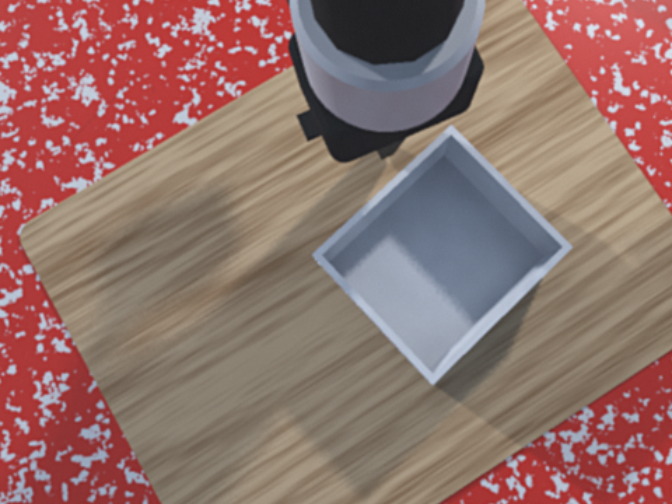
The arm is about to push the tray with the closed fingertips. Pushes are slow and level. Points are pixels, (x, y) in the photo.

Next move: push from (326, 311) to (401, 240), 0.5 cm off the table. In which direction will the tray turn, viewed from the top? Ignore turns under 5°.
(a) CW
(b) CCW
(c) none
a
